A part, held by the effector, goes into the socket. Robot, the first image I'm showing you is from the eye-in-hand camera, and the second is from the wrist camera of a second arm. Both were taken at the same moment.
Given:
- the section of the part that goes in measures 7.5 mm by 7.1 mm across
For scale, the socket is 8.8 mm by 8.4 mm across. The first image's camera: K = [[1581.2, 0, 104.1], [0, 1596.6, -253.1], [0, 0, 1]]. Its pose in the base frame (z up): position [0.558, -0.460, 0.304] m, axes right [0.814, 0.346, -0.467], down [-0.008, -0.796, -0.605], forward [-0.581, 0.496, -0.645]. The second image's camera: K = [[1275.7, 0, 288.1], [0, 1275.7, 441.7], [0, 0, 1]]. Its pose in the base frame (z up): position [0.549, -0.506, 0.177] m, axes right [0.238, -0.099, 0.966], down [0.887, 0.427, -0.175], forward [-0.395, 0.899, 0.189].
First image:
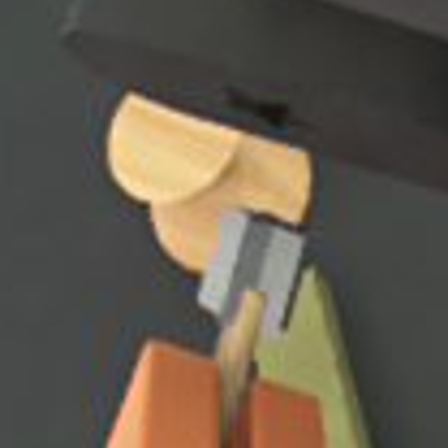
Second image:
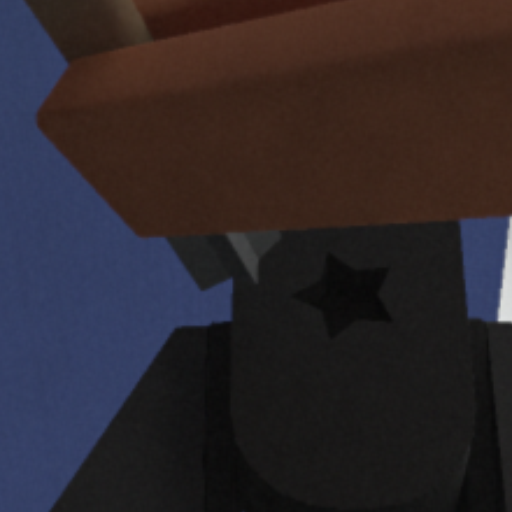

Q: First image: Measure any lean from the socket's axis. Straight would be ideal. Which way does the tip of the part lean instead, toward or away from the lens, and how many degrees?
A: Toward the lens, 19°

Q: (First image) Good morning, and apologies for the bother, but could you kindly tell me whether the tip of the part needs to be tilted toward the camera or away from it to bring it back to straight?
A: Away

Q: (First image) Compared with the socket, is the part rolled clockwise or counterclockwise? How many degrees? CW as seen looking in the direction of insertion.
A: 25° clockwise

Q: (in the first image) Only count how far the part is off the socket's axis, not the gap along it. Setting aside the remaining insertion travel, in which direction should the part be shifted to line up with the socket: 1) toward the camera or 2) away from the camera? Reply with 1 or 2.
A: 1

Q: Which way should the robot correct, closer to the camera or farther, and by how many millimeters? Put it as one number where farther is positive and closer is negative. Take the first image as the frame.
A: -8.2 mm
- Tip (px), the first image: (272, 220)
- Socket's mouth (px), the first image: (267, 111)
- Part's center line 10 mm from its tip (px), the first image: (236, 345)
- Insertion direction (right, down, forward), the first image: [0.35, -0.85, 0.39]
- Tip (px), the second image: (235, 256)
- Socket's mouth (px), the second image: (346, 294)
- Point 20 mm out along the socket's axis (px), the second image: (353, 127)
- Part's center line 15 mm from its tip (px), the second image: (152, 122)
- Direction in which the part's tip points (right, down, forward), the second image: [0.34, 0.49, 0.80]
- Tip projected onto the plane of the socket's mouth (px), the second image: (239, 300)
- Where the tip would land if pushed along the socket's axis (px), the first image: (295, 146)

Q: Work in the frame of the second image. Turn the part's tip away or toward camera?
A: away

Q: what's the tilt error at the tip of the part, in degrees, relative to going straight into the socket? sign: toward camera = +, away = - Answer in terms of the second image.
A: +4°
